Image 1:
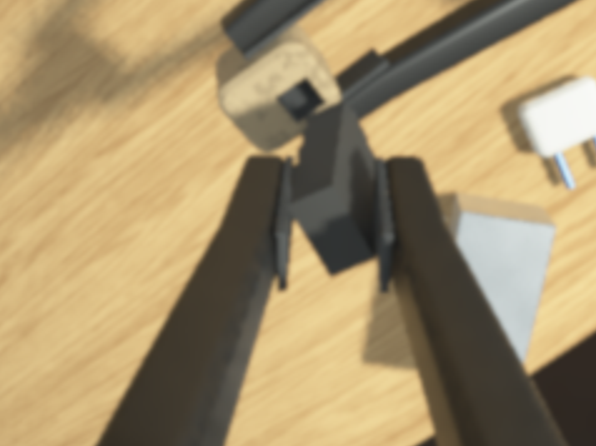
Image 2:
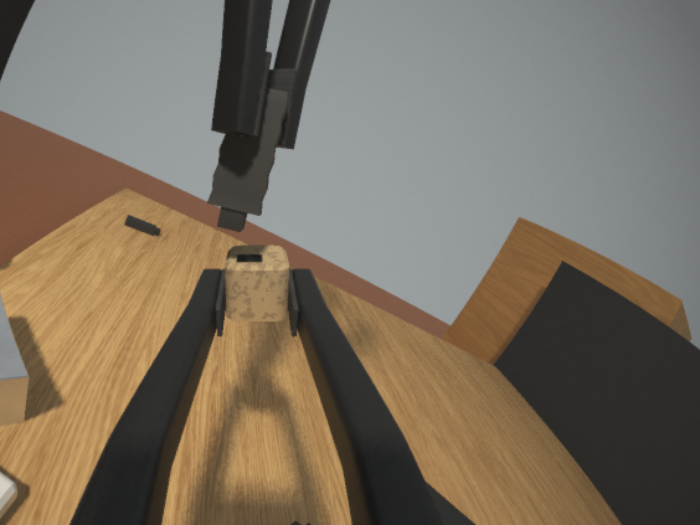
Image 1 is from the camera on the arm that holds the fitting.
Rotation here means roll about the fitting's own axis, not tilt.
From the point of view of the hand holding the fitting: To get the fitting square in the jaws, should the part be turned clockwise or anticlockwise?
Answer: Clockwise
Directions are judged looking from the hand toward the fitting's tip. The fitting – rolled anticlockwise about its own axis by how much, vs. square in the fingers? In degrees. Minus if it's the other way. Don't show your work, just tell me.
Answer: 28
